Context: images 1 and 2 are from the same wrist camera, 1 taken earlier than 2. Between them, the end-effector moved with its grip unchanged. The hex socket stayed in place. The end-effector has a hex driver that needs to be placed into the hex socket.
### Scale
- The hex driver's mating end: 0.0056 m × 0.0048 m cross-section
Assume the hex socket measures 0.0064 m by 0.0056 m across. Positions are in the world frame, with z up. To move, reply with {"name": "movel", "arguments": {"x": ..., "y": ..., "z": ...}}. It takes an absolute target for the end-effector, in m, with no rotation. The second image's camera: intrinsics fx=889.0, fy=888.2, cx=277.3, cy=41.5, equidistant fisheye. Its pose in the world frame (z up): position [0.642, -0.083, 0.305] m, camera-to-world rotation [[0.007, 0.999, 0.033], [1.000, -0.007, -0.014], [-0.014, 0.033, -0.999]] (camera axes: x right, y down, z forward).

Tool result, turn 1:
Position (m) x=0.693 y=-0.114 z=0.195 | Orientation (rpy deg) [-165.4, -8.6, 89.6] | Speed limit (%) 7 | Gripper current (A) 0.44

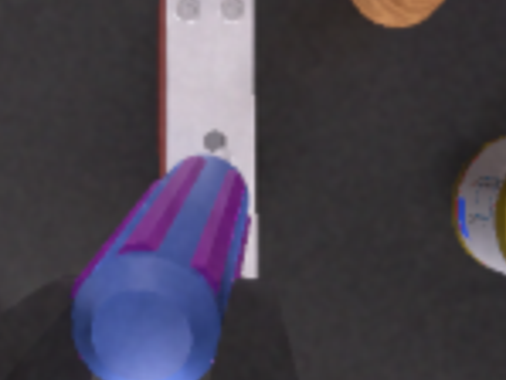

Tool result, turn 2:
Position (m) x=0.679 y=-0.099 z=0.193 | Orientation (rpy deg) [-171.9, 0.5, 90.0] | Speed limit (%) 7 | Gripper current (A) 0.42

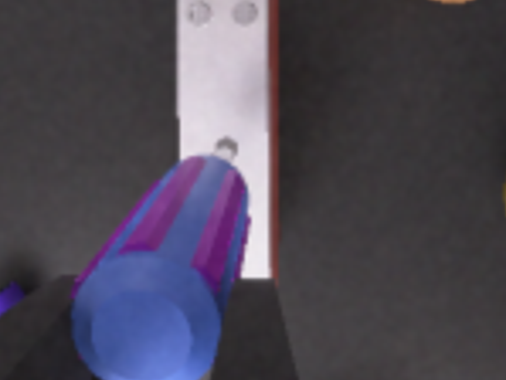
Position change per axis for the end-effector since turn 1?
x=-0.014 y=0.015 z=-0.002

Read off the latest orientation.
[-171.9, 0.5, 90.0]

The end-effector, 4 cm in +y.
{"name": "movel", "arguments": {"x": 0.679, "y": -0.059, "z": 0.193}}
